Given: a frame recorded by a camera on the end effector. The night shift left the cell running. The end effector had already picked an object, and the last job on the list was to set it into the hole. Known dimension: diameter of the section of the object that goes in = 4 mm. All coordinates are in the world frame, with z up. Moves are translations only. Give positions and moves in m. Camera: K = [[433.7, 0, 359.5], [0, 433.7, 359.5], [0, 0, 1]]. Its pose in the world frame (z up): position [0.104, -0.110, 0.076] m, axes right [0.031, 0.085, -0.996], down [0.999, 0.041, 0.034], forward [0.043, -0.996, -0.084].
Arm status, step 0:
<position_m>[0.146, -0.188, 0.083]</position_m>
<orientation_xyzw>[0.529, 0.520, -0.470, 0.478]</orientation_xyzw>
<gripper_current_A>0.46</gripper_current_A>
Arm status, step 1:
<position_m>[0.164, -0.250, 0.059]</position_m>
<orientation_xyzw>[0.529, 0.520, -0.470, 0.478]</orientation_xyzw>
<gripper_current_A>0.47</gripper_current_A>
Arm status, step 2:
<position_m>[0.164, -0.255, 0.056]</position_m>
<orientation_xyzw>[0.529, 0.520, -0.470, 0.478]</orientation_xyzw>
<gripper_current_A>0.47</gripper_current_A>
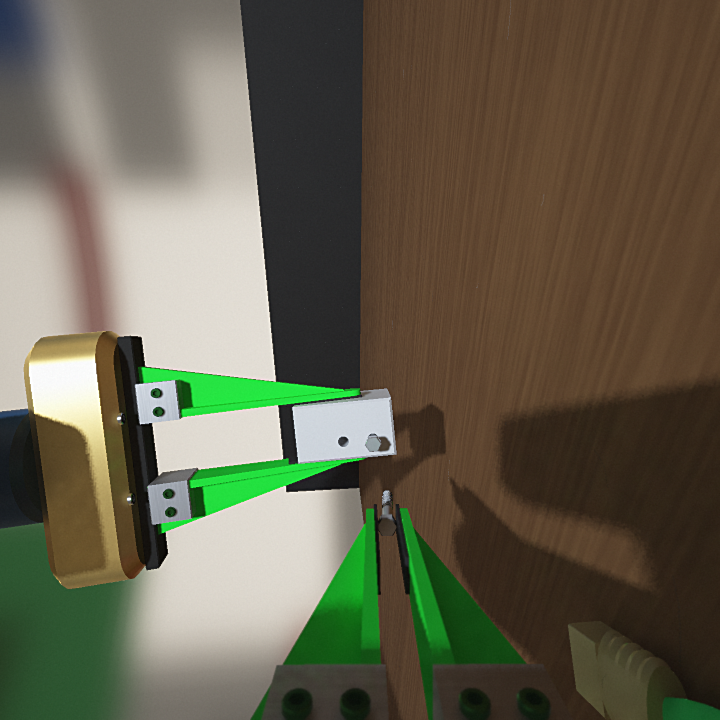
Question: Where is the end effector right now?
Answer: [0.164, -0.255, 0.056]
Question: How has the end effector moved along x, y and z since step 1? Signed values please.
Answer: [0.000, -0.005, -0.003]
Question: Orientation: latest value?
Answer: [0.529, 0.520, -0.470, 0.478]
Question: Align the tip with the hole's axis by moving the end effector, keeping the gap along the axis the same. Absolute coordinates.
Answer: [0.147, -0.257, 0.074]
